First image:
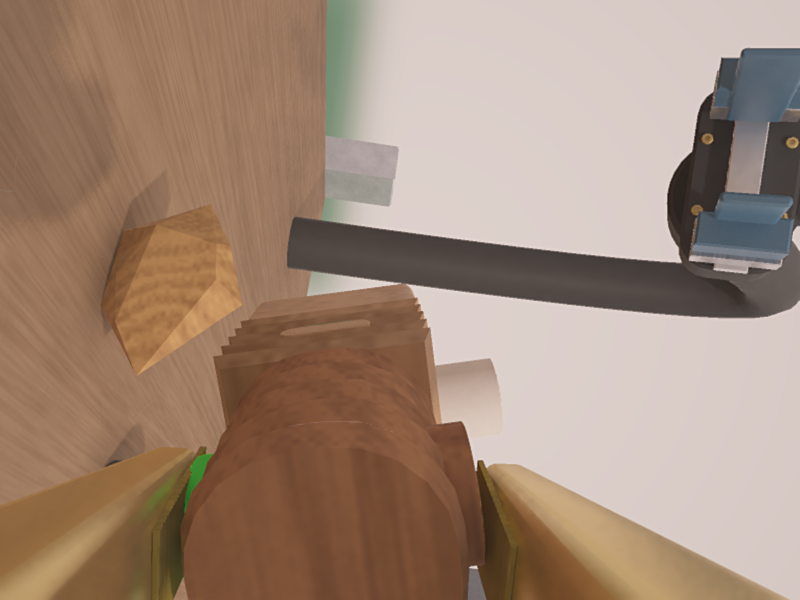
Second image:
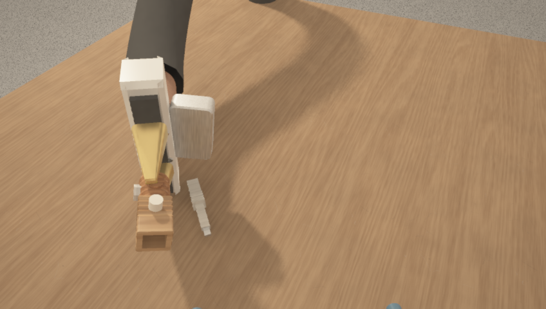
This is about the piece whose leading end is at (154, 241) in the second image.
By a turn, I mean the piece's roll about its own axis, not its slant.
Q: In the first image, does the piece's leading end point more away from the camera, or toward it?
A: Away

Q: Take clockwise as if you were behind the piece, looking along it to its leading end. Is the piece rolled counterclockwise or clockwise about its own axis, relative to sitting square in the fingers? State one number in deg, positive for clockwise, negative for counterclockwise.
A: -11

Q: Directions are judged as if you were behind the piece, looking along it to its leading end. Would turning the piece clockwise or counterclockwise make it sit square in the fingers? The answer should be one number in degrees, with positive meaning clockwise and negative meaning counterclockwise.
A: 11
